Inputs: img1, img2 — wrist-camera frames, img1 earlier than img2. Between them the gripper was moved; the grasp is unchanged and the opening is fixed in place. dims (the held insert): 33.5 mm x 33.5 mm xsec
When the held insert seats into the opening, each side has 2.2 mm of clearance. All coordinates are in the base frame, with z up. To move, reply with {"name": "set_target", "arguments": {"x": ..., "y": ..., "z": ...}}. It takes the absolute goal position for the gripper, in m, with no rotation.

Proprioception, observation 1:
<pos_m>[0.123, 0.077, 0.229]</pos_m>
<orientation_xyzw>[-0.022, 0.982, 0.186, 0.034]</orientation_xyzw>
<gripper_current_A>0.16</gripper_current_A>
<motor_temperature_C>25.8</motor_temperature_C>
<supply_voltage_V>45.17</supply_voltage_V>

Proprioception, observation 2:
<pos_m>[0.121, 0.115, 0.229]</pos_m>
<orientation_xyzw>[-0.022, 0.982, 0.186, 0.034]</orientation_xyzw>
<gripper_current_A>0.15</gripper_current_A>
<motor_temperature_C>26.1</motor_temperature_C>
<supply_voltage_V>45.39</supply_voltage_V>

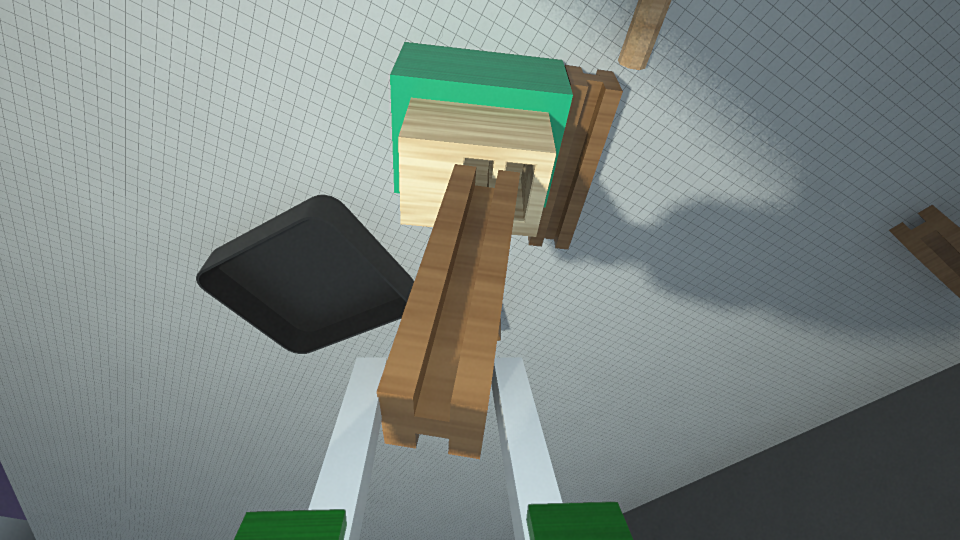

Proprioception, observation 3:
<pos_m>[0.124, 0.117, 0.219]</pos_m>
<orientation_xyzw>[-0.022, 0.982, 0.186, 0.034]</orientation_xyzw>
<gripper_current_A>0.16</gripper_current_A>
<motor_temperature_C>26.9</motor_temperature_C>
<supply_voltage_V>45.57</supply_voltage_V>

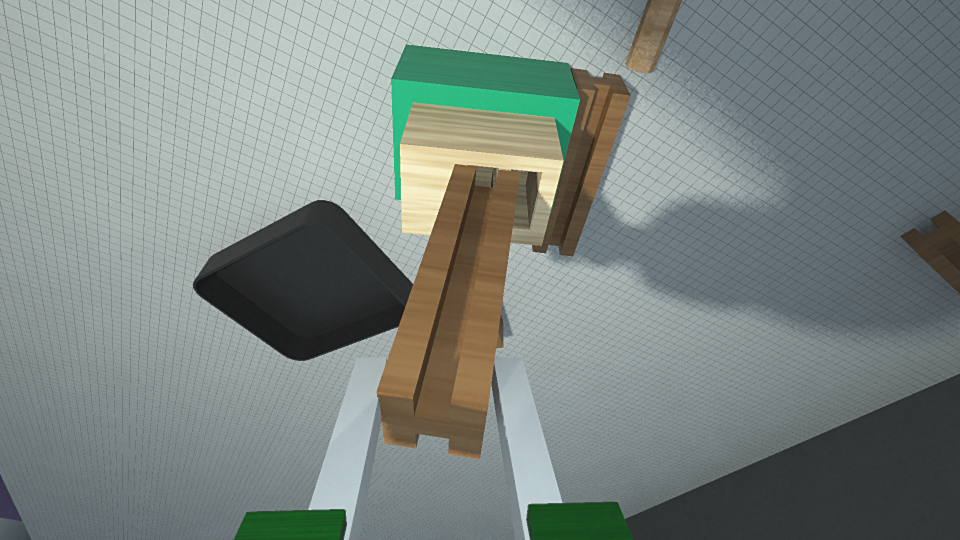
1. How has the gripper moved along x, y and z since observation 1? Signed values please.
[0.001, 0.040, -0.010]

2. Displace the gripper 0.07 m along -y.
{"name": "set_target", "arguments": {"x": 0.124, "y": 0.047, "z": 0.219}}

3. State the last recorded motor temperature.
26.9 C
